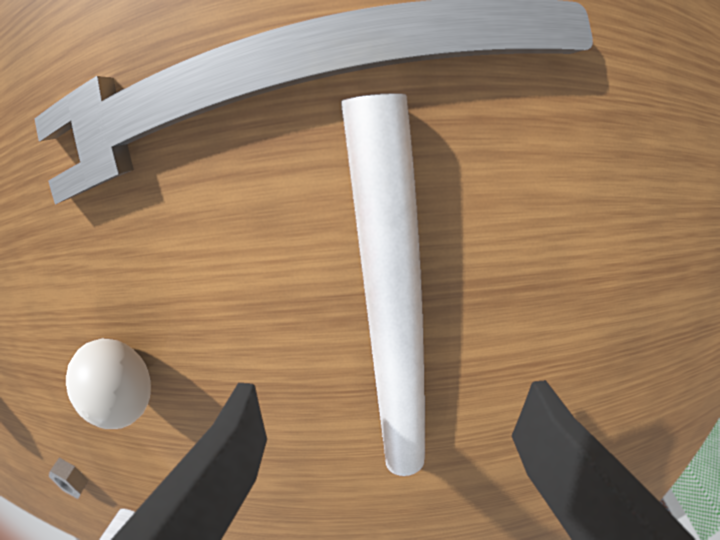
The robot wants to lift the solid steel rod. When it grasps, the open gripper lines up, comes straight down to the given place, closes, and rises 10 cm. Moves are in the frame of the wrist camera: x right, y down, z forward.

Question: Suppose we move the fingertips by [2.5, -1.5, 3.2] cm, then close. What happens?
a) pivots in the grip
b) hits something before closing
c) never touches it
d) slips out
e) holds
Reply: e

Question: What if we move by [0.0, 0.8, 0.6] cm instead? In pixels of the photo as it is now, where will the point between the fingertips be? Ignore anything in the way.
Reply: [393, 434]

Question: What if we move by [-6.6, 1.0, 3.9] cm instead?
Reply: [223, 395]

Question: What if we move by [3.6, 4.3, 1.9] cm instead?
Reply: [480, 492]

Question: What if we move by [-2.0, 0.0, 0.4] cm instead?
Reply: [326, 414]

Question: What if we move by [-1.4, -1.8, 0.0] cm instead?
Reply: [344, 357]
